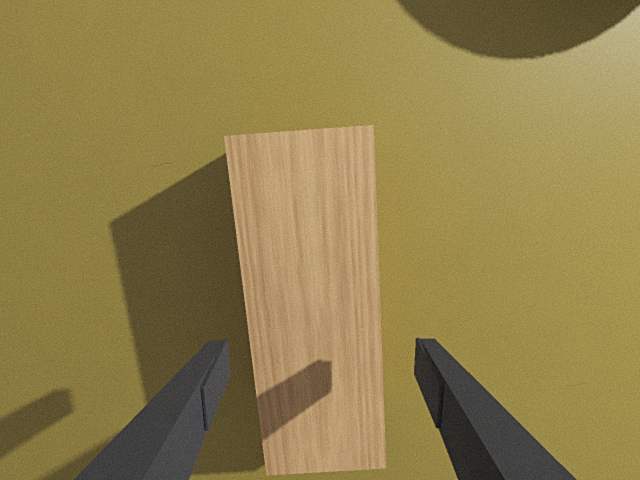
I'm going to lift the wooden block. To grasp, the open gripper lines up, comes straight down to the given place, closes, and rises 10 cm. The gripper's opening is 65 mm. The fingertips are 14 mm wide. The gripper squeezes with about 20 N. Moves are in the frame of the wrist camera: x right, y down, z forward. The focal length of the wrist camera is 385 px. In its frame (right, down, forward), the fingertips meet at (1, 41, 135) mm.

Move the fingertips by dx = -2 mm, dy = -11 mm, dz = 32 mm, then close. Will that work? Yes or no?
Yes

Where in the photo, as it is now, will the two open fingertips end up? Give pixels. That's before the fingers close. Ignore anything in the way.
(241, 309) and (391, 308)

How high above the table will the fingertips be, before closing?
44 mm
